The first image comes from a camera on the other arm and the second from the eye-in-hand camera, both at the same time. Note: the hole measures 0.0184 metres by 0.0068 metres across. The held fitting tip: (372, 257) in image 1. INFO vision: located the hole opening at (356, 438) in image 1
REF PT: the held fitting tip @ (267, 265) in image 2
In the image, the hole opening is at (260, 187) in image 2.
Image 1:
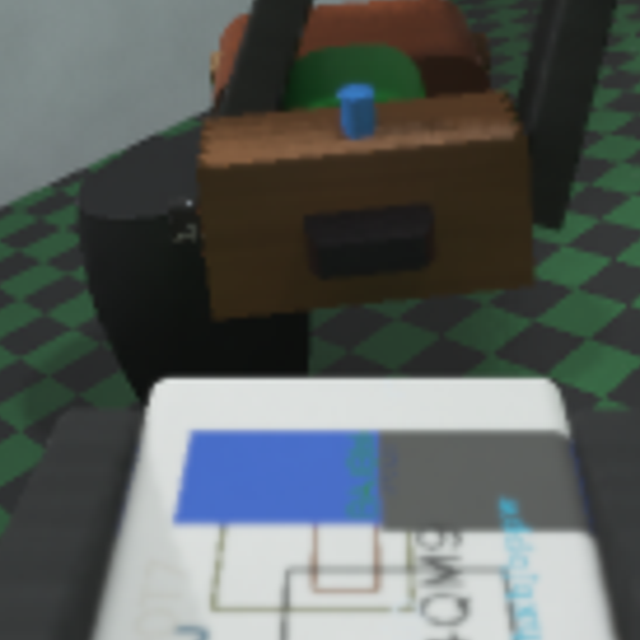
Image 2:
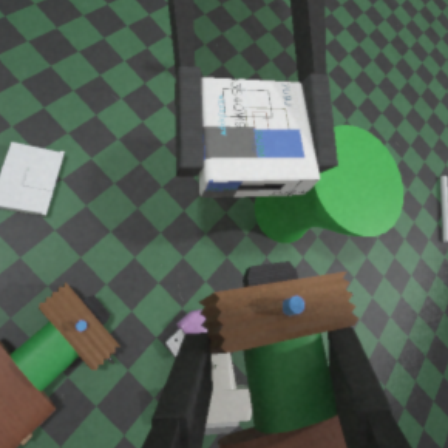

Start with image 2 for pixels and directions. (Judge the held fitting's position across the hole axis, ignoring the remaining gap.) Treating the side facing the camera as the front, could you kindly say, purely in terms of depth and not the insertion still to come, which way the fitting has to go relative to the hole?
Toward the back
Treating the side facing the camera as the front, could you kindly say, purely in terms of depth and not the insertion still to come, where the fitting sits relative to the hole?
In front of it
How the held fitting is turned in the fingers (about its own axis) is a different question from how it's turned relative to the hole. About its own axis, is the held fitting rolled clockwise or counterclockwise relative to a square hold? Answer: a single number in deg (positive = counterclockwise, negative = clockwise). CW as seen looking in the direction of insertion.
-20
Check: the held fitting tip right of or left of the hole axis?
left
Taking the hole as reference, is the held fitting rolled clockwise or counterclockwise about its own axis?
clockwise
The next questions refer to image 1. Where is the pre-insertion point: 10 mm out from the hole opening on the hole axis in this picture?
(356, 379)
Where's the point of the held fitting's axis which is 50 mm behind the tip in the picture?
(351, 96)
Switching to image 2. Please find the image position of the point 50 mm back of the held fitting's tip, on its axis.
(299, 436)
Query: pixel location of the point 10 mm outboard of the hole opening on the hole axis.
(264, 212)
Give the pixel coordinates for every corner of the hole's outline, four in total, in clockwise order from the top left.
(239, 184), (285, 183), (280, 189), (235, 191)
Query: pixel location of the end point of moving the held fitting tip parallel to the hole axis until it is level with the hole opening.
(257, 183)
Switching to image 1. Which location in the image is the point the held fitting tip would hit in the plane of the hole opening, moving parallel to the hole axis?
(376, 408)
